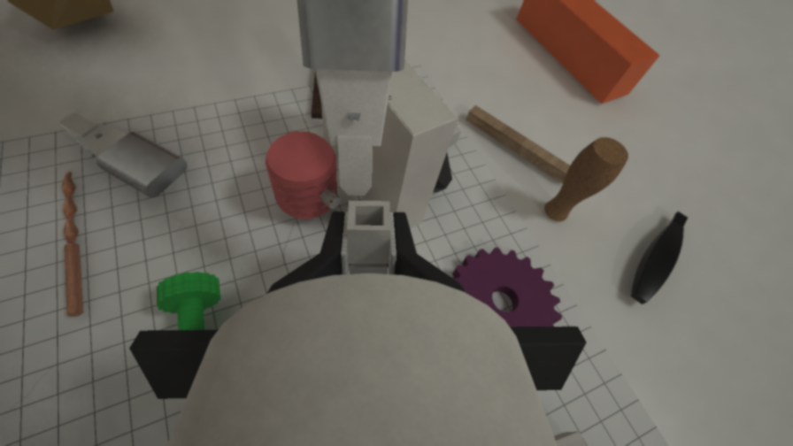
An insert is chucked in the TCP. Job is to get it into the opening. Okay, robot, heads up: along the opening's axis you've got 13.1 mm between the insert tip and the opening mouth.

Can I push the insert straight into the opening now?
No. Swing the insert's tail end 9.4 degrees nearer to the camera, pivoting on its tip. Shift the insert 4.1 mm to the right and 2.9 mm further from the camera. Then slide it straight in.
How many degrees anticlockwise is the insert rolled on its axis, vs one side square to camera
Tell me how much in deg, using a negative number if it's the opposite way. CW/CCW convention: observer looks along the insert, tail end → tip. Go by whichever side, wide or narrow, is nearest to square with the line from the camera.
-3.3
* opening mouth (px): [369, 214]
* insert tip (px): [356, 191]
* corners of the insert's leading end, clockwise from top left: [349, 187], [365, 187], [364, 195], [348, 195]
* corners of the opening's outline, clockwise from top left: [355, 205], [383, 205], [383, 225], [354, 224]
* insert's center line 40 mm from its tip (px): [354, 55]
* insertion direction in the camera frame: [-0.06, 0.71, 0.70]
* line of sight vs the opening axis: 46.5 degrees
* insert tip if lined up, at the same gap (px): [369, 185]
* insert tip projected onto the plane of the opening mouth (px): [357, 220]
